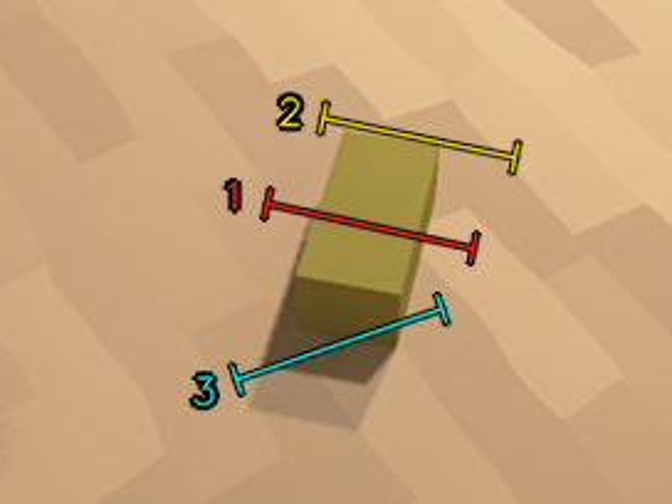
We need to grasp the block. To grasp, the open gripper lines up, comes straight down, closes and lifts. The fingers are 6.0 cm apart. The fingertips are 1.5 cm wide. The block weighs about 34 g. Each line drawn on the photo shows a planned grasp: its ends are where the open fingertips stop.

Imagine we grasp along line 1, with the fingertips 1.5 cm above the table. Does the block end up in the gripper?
Yes.
